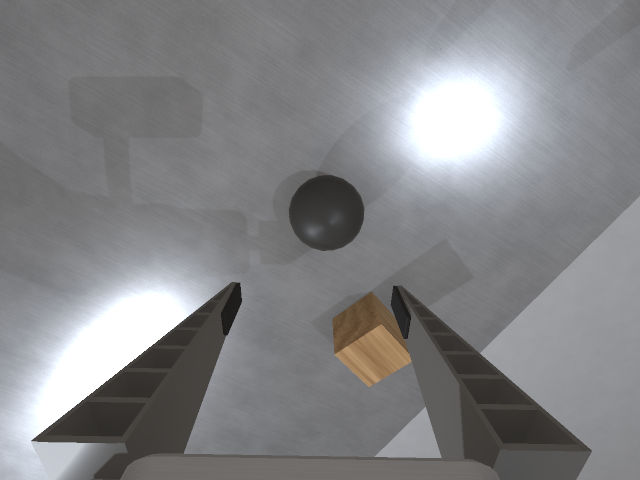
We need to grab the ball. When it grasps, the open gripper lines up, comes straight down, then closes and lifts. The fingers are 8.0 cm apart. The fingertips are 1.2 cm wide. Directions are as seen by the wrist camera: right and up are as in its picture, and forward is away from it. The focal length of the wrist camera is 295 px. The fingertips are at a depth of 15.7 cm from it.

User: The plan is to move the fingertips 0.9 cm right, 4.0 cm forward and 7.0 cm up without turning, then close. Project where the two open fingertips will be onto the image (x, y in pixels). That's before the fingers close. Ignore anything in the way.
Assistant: (270, 176) and (390, 178)

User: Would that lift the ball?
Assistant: No.
